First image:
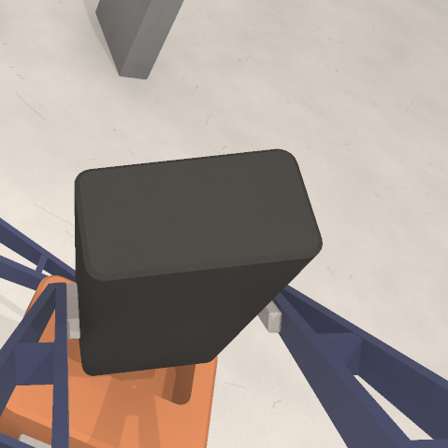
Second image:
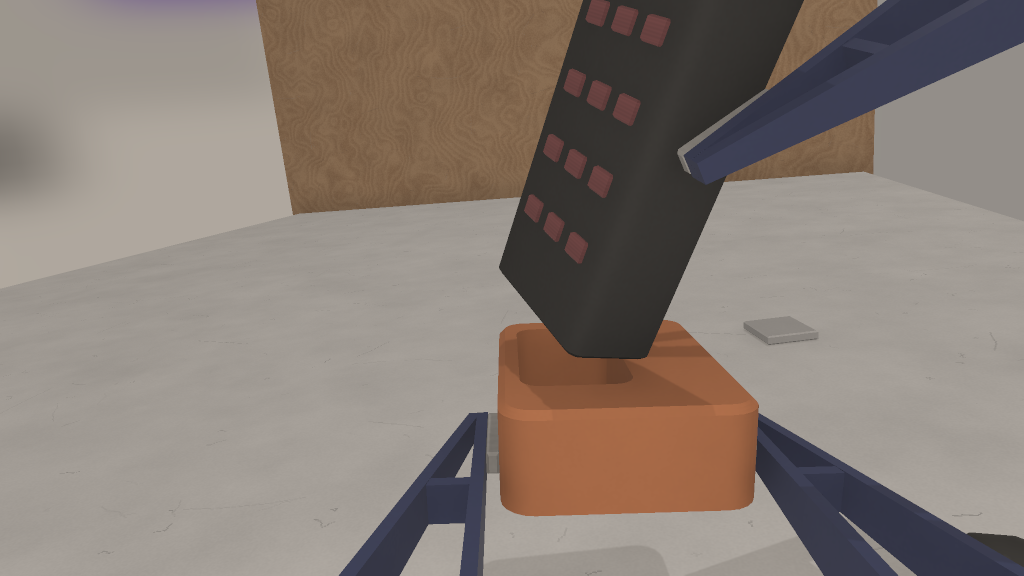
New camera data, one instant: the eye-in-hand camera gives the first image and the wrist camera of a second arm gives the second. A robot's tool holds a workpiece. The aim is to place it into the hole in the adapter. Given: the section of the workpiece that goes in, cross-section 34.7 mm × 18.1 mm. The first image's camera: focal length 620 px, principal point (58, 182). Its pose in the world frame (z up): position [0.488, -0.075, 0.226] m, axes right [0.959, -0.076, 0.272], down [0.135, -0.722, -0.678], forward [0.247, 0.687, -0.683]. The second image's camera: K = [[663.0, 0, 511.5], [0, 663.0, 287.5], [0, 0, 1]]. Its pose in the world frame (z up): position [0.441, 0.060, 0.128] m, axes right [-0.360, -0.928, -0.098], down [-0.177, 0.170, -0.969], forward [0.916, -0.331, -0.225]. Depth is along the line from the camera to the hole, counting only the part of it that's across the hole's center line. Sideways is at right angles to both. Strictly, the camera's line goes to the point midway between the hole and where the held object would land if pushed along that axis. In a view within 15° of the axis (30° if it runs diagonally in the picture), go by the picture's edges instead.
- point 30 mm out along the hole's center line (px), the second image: (566, 201)
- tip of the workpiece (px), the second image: (567, 311)
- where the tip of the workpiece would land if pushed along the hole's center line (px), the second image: (567, 352)
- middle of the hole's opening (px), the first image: (132, 349)
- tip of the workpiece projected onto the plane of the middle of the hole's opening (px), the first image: (132, 348)
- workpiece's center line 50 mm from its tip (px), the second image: (662, 53)
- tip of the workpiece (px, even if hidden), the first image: (144, 334)
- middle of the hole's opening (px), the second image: (568, 352)
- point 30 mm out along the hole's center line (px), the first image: (177, 295)
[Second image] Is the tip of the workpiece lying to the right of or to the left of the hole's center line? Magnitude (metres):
0.000 m
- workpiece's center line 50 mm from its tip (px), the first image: (168, 275)
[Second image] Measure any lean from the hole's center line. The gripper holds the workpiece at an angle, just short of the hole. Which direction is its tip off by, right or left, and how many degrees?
Left, 19 degrees
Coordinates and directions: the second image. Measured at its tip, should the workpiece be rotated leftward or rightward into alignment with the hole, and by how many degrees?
Rightward, 19°
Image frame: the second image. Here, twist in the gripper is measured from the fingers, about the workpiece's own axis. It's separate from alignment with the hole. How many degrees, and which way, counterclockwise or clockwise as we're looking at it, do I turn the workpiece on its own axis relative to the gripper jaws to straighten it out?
5 degrees clockwise
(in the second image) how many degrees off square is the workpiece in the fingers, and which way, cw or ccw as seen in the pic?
5° ccw
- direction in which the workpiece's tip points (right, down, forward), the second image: [-0.29, 0.87, 0.39]
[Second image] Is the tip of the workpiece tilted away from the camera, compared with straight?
Yes
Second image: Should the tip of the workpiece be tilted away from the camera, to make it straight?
No
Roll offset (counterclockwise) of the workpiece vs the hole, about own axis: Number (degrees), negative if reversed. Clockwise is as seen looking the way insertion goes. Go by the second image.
25
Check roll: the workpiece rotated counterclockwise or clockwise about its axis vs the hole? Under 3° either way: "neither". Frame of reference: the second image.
counterclockwise
